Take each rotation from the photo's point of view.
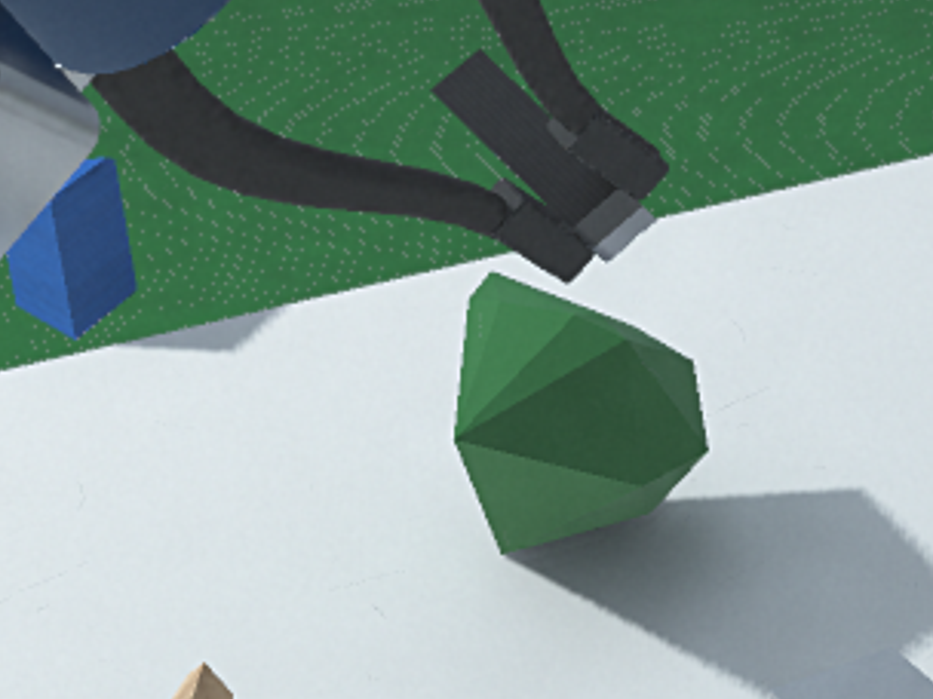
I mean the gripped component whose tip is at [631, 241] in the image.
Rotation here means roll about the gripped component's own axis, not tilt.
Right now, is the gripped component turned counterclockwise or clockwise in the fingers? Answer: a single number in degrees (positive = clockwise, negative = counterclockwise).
18.3
